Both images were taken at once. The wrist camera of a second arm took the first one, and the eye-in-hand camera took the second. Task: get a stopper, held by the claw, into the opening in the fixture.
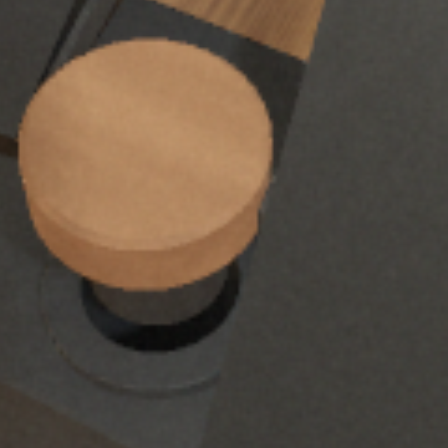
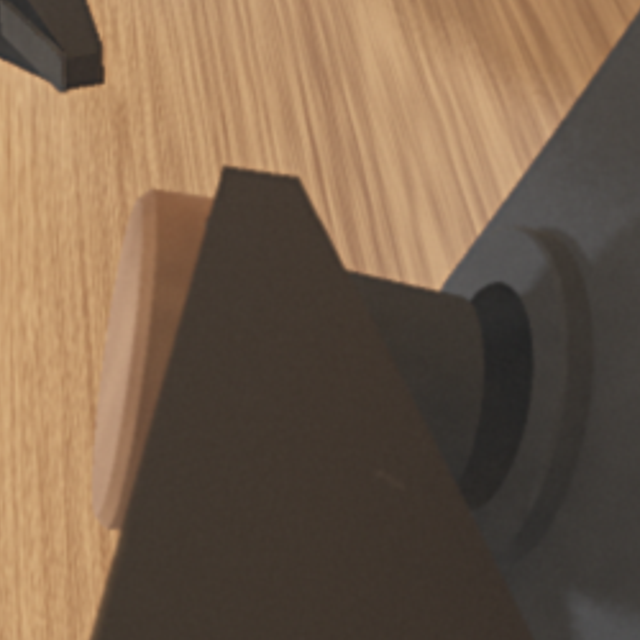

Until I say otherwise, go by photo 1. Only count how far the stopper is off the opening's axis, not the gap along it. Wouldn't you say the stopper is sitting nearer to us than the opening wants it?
No
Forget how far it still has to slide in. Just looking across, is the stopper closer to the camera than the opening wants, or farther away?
farther away
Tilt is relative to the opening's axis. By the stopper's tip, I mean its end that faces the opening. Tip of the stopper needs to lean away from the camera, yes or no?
No
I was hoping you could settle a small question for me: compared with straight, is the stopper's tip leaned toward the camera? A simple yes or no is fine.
No
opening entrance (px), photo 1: [160, 282]
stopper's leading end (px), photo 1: [157, 263]
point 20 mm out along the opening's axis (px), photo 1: [140, 200]
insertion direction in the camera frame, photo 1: [0.09, 0.55, 0.83]
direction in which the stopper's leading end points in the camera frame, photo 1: [0.02, 0.51, 0.86]
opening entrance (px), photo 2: [478, 396]
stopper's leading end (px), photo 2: [446, 397]
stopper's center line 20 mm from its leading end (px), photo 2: [234, 372]
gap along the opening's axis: 4 mm
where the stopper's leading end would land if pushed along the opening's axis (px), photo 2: [481, 402]
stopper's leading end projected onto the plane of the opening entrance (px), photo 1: [161, 276]
